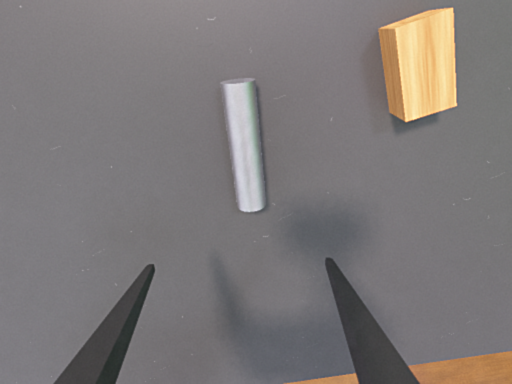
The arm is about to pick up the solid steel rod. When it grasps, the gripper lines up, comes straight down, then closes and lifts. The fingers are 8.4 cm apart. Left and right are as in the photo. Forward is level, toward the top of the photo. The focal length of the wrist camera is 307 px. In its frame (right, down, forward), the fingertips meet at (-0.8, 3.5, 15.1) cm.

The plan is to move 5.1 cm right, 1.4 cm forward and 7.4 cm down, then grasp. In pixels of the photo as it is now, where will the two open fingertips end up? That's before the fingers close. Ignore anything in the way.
(255, 177) and (378, 172)

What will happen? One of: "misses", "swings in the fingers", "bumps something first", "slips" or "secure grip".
bumps something first

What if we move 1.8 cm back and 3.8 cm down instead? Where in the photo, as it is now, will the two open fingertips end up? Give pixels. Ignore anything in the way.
(175, 247) and (309, 242)

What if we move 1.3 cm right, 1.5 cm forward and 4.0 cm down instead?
(191, 200) and (335, 195)

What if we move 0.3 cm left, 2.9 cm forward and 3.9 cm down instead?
(160, 180) and (310, 174)

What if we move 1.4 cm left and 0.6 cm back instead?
(128, 277) and (296, 271)

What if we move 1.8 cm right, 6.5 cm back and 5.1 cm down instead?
(212, 287) and (326, 283)

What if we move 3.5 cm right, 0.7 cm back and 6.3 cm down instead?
(233, 212) and (356, 207)

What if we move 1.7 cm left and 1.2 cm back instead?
(125, 286) and (289, 280)

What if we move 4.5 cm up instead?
(119, 351) and (351, 343)
